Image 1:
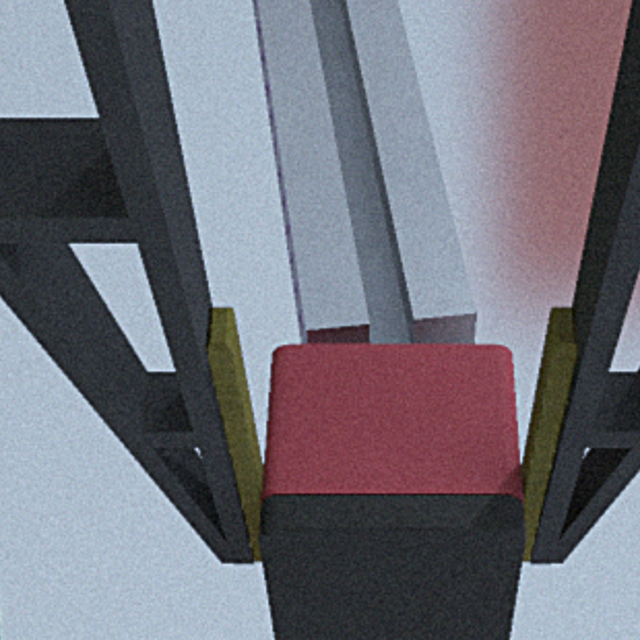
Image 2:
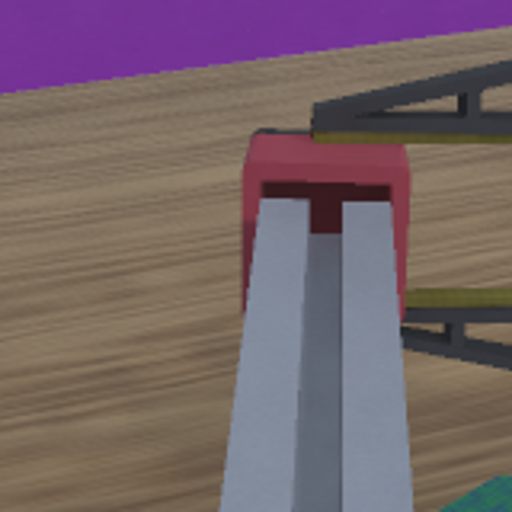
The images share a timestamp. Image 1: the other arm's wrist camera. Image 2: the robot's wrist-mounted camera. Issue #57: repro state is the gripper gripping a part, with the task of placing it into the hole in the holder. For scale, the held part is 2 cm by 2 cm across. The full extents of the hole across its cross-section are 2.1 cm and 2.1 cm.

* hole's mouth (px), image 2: [324, 246]
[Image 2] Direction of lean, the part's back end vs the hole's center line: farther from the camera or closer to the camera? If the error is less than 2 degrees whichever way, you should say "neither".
farther
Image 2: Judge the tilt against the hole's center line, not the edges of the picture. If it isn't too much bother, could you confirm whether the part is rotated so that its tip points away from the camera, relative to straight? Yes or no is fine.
No
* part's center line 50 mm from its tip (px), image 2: [319, 427]
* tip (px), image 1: [391, 384]
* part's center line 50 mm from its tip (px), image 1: [343, 132]
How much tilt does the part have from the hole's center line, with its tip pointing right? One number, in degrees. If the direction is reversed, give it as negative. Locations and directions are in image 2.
0
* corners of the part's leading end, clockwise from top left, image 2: [260, 198], [390, 202], [384, 318], [260, 314]
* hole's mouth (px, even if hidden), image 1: [392, 429]
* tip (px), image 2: [324, 259]
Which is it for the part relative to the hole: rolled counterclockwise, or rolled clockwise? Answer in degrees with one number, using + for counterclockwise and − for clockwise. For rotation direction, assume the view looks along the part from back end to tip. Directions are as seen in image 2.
0
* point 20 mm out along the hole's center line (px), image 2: [323, 284]
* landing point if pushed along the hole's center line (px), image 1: [391, 429]
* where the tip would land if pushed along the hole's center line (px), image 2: [324, 246]
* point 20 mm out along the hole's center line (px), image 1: [392, 311]
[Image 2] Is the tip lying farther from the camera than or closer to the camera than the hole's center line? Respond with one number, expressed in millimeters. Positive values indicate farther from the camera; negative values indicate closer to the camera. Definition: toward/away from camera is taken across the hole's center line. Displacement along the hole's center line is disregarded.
0.0
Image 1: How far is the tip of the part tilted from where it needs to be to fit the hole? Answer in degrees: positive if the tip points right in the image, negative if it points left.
+8°
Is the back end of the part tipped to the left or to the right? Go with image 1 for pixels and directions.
left
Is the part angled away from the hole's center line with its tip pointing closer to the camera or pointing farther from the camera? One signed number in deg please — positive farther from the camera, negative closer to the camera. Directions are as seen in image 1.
0
